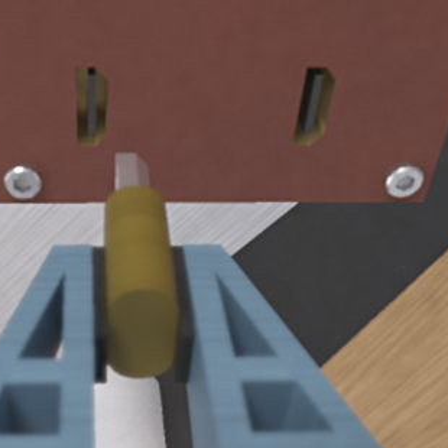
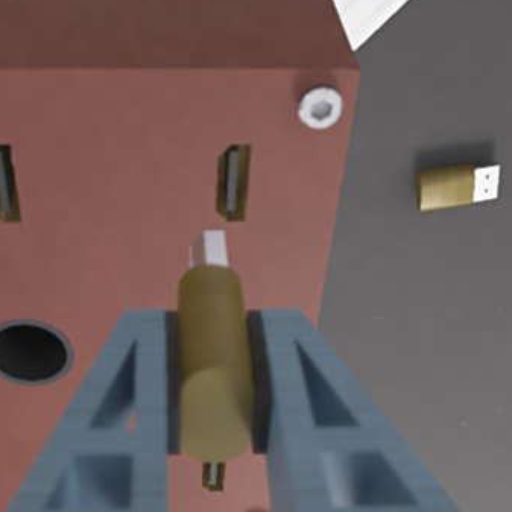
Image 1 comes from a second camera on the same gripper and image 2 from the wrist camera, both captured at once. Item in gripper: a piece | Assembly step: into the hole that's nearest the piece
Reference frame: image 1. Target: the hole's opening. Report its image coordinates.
[91, 107]
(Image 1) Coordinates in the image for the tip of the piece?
[130, 191]
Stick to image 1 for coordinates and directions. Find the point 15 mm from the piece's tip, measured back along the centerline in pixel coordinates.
[135, 258]
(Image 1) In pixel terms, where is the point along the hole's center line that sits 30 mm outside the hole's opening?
[93, 211]
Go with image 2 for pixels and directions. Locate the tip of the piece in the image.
[205, 271]
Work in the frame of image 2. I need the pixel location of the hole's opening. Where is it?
[232, 184]
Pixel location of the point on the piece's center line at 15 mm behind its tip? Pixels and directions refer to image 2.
[210, 338]
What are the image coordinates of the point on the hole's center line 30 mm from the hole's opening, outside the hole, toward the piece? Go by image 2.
[246, 301]
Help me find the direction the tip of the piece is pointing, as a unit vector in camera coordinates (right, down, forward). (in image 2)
[-0.02, -0.69, 0.73]
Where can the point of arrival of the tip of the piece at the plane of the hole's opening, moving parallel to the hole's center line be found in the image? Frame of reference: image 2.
[199, 180]
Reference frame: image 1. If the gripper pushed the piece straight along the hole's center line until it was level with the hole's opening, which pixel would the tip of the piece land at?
[124, 111]
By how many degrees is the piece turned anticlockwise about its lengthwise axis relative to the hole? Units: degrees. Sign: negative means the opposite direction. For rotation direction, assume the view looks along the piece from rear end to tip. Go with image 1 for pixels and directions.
0
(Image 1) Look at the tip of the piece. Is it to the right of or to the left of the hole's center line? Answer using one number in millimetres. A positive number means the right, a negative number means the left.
5
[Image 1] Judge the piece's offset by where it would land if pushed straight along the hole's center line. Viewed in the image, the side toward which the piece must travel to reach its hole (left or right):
Left
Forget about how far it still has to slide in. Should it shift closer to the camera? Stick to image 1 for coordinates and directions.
Yes
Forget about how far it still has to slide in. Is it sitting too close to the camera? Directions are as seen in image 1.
No
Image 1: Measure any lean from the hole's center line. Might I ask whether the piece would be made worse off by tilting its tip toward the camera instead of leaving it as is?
Yes
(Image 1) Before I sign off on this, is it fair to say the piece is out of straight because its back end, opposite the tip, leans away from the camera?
Yes
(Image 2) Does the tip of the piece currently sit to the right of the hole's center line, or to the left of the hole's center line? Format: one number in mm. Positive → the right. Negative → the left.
-5
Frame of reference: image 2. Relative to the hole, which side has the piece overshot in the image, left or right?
Left
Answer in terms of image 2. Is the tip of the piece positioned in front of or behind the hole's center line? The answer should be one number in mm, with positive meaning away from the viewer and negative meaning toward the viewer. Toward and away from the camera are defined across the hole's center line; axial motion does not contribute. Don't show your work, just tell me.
-1
